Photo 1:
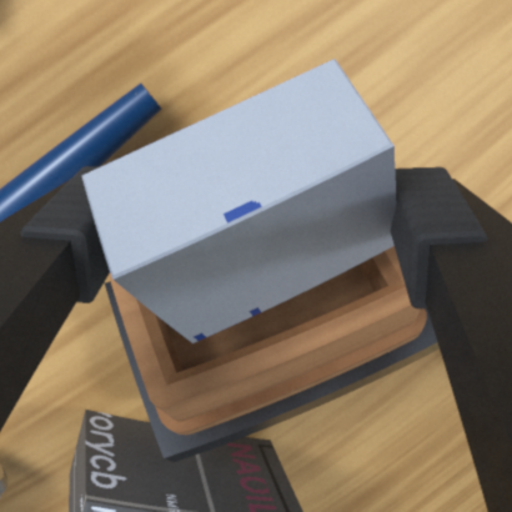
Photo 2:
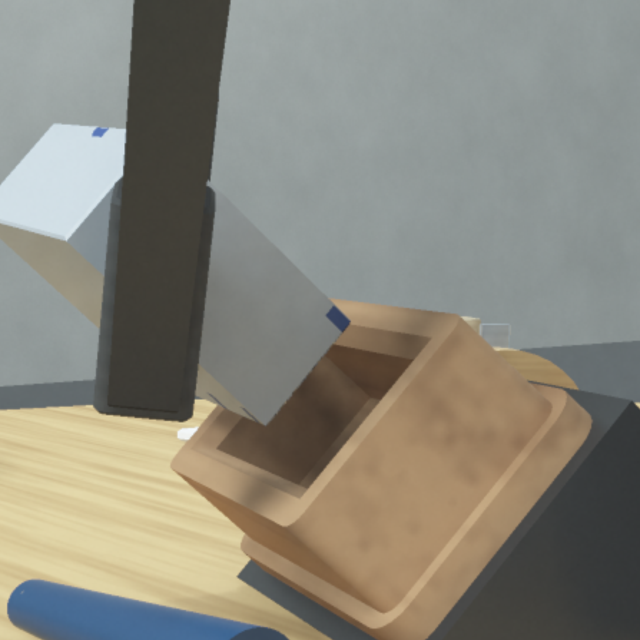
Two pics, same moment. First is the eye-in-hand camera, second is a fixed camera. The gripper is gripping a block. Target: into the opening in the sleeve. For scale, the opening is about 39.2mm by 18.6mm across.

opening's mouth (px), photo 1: (262, 281)
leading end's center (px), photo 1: (276, 256)
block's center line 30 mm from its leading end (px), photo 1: (232, 168)
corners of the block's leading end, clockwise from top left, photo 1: (162, 263), (353, 172), (397, 244), (193, 343)
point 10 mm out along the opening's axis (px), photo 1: (257, 258)
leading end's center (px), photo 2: (245, 352)
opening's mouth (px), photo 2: (300, 398)
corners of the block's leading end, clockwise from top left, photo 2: (227, 287), (352, 322), (267, 427), (152, 377)
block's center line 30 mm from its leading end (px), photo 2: (67, 184)
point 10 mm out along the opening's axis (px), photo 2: (240, 343)
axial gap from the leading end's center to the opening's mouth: 8.0 mm
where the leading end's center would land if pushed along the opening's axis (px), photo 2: (292, 395)
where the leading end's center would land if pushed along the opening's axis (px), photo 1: (279, 275)
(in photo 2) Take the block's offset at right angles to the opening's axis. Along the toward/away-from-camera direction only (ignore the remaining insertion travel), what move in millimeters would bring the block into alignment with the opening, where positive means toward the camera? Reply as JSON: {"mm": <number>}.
{"mm": 3.0}
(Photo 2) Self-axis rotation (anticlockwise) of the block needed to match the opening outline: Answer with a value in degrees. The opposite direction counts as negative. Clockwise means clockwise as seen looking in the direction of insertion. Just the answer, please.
-1
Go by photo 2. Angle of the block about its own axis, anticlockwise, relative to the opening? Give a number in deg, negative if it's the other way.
1
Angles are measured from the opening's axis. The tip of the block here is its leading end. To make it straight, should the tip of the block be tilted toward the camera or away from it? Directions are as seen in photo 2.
The tip should be tilted 7° toward the camera.
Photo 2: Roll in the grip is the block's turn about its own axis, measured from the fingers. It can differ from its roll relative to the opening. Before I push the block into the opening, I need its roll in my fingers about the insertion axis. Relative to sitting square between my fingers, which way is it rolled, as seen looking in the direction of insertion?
Counterclockwise
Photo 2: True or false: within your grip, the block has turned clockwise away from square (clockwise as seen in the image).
False
